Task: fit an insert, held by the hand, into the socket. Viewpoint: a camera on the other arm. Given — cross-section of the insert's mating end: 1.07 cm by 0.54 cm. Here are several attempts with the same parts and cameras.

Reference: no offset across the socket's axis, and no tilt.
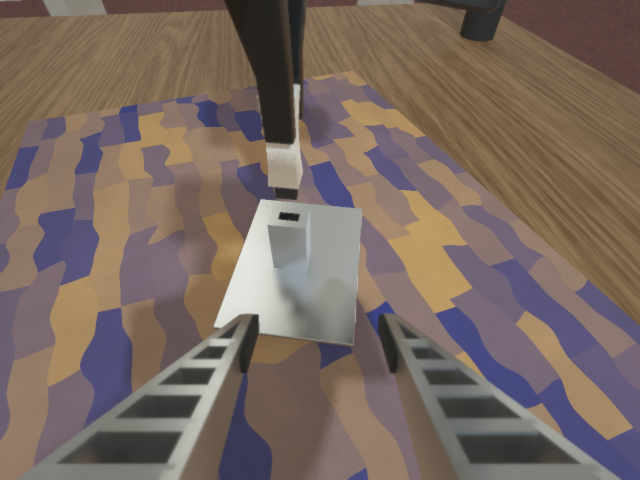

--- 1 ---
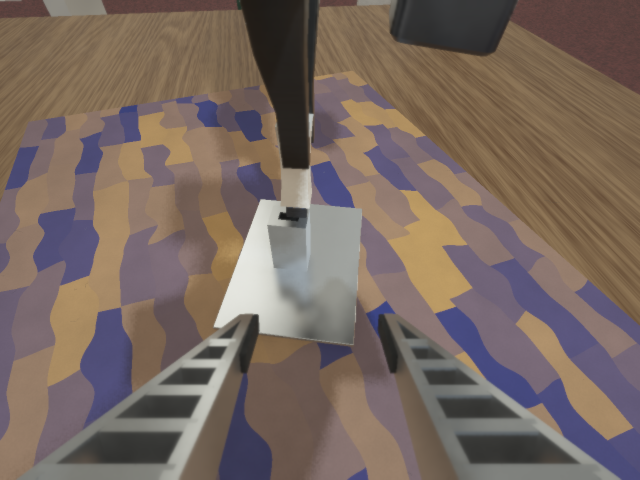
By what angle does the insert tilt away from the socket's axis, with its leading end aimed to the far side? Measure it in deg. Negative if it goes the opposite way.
-1

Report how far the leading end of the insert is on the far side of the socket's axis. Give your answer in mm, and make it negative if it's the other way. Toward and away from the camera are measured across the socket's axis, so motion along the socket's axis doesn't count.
-1

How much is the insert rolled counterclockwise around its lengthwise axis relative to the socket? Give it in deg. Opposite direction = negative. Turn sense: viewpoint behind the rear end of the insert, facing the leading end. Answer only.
+3

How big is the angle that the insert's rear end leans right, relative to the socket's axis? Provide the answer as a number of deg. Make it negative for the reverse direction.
+1

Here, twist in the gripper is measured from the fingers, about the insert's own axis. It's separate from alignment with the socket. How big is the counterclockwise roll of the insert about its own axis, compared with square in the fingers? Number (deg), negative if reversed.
0

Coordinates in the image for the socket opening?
(289,216)

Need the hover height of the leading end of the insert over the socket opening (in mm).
2

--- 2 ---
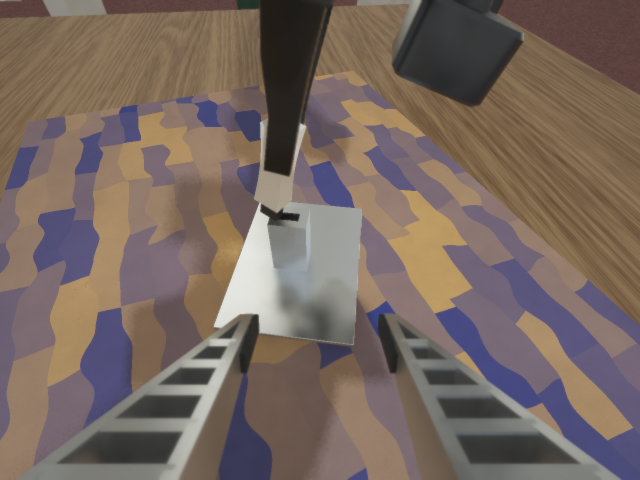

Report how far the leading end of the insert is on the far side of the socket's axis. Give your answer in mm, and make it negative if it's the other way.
+2

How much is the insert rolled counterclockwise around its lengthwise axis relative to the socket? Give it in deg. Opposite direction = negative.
-24

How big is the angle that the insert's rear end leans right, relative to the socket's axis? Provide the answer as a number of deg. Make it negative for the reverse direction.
+11

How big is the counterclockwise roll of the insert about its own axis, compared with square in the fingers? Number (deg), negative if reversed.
-24

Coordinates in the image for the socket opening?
(289,216)

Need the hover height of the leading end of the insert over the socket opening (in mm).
1

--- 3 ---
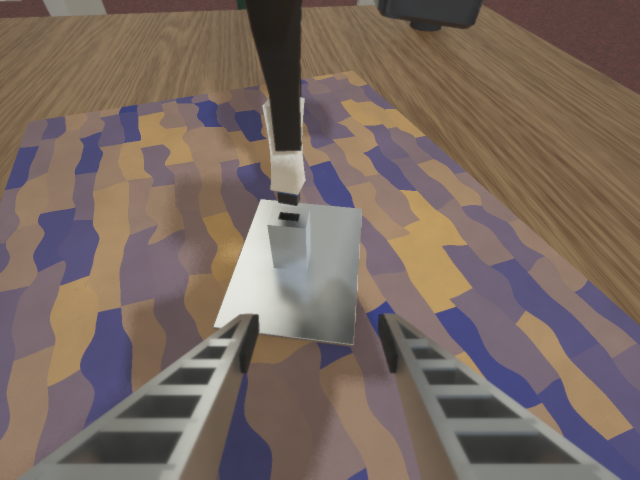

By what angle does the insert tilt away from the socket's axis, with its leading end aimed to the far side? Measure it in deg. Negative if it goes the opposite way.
-5

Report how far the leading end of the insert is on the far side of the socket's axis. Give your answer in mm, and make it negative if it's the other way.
+5

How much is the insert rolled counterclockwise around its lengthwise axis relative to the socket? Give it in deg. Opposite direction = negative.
-7

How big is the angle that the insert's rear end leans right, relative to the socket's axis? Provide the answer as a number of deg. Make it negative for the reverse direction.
+1

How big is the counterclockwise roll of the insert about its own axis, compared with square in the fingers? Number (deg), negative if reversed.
-16

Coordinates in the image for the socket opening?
(289,216)

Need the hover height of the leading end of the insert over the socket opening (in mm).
6

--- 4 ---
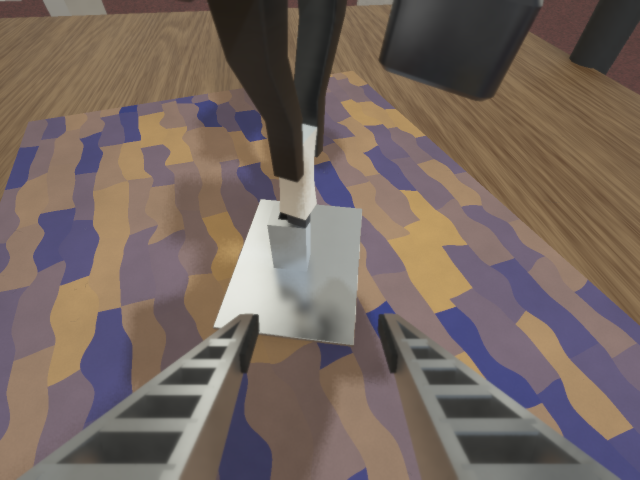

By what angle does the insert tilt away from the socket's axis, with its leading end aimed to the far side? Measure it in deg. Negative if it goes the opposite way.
0

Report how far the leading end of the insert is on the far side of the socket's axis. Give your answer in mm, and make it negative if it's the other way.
-5

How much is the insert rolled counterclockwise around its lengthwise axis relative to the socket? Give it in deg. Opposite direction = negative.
-17

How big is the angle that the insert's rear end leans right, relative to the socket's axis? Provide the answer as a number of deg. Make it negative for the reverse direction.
0

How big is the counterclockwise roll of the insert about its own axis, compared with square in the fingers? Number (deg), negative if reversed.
0

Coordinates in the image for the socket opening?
(289,216)

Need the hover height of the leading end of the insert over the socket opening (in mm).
0

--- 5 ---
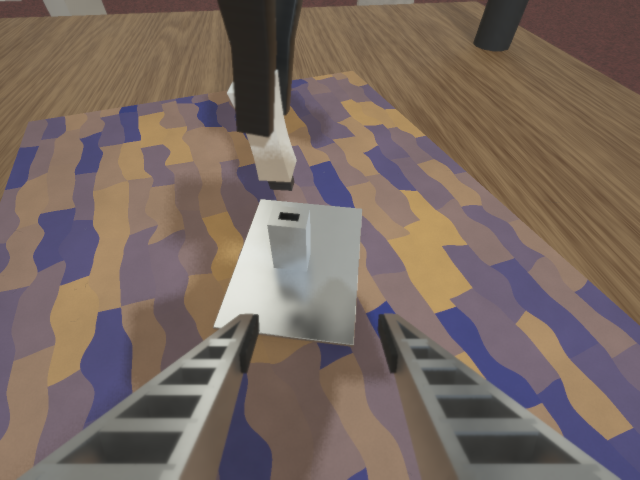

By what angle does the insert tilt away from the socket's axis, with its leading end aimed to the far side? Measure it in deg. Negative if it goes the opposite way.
+8

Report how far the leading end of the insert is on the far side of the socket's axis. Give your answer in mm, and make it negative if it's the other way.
-4

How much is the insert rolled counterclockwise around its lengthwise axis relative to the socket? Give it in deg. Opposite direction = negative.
-3

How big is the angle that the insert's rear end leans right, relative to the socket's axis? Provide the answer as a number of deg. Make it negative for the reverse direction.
-7

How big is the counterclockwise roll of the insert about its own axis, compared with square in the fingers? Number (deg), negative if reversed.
-1

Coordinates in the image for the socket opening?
(289,216)

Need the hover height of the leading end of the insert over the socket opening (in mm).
24

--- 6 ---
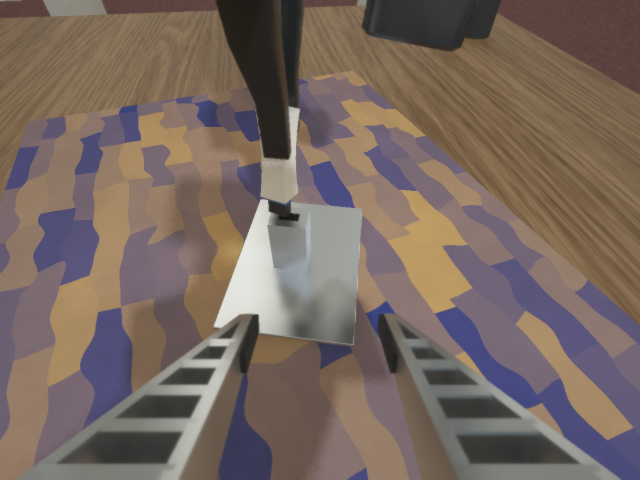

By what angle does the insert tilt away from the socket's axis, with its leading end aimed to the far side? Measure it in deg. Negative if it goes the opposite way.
-11

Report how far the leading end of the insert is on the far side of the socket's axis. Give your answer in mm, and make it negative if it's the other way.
+1

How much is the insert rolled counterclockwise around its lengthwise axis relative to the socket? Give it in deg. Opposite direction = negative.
-19

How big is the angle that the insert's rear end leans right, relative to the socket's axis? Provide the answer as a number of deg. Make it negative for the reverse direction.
+4

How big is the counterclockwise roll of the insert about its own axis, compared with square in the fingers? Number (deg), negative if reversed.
-19

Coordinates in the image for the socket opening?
(289,216)

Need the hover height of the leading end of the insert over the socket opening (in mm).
3
